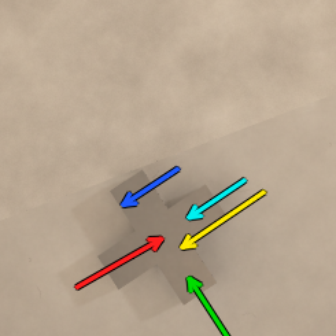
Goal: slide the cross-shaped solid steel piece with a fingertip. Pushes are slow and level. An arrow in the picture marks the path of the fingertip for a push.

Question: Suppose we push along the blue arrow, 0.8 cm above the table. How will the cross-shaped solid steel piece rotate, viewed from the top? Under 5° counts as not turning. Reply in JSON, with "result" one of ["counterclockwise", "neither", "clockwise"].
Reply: {"result": "counterclockwise"}
